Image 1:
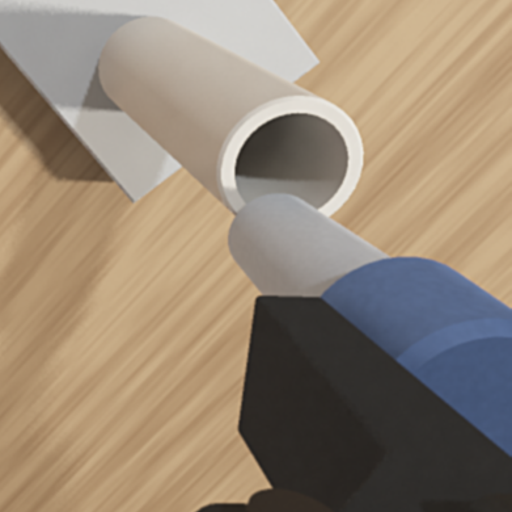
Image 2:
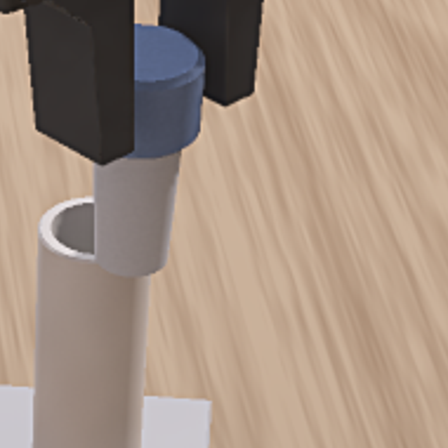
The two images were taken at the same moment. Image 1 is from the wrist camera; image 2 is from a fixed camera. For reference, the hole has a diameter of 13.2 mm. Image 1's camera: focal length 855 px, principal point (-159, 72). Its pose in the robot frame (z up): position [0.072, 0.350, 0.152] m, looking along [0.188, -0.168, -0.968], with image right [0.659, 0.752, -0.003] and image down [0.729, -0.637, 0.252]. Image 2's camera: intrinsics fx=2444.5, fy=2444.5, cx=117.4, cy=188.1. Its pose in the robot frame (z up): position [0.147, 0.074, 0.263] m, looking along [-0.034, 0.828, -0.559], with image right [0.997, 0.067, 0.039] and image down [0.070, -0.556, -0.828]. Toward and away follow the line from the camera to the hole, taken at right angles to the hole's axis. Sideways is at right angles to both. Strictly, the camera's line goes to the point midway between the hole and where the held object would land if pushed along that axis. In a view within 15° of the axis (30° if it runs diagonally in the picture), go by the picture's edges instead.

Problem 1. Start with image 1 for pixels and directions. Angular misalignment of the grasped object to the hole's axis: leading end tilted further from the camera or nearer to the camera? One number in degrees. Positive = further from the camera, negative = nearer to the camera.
0

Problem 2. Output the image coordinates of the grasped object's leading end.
(272, 235)

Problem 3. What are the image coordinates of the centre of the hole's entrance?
(291, 166)

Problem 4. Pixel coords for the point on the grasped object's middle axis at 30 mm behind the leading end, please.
(447, 391)

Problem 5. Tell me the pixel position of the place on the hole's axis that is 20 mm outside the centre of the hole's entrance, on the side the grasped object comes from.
(400, 244)

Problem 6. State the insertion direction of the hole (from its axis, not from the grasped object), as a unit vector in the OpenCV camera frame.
[0.00, -0.25, 0.97]

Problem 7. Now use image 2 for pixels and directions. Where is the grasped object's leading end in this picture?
(131, 255)

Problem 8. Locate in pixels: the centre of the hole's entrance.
(95, 228)

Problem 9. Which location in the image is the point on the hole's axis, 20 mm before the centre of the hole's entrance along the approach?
(100, 112)

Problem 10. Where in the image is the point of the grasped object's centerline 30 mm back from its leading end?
(141, 76)

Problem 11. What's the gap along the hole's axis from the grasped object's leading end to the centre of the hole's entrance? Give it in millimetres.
0.2 mm

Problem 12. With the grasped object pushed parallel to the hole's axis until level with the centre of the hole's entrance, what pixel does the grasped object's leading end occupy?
(131, 256)

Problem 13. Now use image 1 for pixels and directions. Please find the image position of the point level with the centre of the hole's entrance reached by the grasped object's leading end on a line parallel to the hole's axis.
(272, 234)

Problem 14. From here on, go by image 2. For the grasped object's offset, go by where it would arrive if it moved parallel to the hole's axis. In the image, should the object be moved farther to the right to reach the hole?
No

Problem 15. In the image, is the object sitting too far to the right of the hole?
Yes
